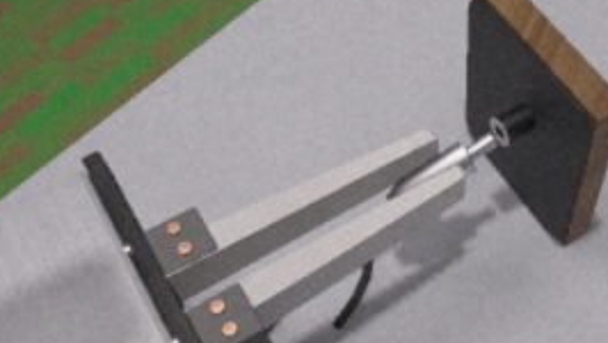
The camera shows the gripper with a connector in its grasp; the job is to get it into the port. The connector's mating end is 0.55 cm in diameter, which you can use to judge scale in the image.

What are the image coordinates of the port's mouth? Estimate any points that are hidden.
[499, 132]
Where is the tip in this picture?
[494, 137]
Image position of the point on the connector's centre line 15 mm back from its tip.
[458, 162]
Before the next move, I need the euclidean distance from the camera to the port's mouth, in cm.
28.3 cm
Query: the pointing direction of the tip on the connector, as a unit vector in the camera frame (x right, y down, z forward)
[0.84, -0.55, 0.02]
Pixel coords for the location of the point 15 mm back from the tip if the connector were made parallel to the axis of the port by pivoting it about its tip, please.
[458, 158]
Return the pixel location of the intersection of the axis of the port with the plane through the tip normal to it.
[492, 135]
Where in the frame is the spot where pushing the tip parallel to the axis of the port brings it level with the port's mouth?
[501, 134]
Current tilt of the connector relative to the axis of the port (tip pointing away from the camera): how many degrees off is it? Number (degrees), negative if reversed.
-16.7
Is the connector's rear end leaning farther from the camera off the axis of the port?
Yes
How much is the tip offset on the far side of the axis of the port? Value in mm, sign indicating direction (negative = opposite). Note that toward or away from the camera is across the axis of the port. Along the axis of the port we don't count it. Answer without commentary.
-1.1
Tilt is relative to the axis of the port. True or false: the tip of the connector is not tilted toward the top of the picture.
False
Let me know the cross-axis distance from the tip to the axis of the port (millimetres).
1.5
